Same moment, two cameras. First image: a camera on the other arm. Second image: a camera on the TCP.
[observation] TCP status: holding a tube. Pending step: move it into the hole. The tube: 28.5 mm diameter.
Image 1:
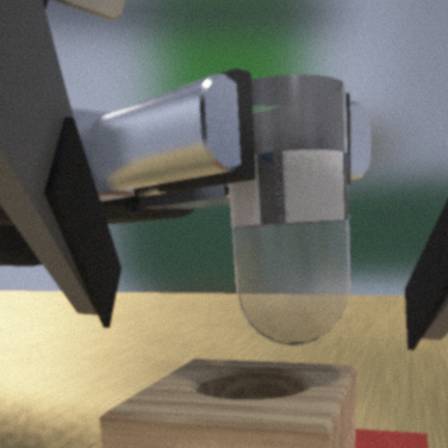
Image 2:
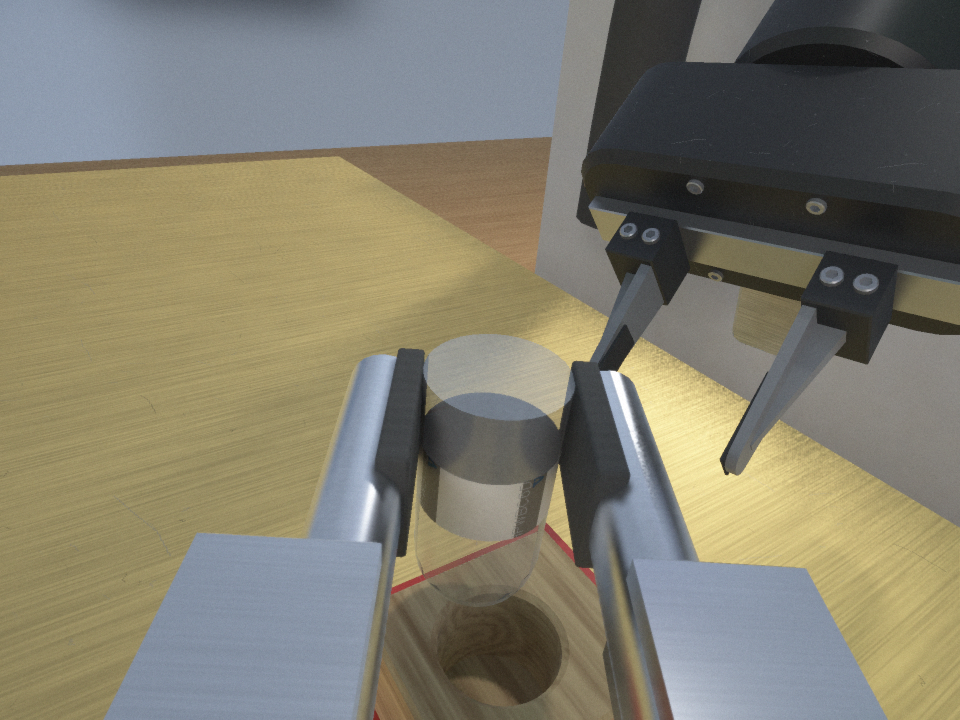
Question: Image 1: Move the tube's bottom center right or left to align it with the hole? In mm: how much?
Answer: 11 mm left

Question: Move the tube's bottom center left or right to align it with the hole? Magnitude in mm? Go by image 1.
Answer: 11 mm left

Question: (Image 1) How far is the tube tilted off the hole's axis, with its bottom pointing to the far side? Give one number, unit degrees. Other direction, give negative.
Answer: -1

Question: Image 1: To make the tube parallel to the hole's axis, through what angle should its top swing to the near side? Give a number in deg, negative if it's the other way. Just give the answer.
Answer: +1

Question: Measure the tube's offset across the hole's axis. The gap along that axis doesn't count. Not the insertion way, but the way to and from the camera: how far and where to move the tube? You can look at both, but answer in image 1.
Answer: 1 mm farther from the camera

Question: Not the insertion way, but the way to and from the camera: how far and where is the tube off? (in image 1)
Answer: 1 mm too close to the camera
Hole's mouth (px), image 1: (252, 382)
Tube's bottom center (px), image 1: (295, 343)
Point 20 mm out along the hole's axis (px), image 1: (250, 306)
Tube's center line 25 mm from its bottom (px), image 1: (291, 244)
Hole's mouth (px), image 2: (500, 640)
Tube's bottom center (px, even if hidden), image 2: (471, 579)
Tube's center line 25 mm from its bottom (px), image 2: (481, 504)
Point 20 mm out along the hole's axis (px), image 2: (508, 582)
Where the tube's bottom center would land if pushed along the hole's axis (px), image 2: (468, 608)
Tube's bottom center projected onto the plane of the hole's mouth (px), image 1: (296, 382)

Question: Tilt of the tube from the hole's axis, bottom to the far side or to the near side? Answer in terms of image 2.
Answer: Far side

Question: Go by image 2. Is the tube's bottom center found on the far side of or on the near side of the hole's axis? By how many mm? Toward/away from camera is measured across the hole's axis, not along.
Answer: 8 mm to the far side
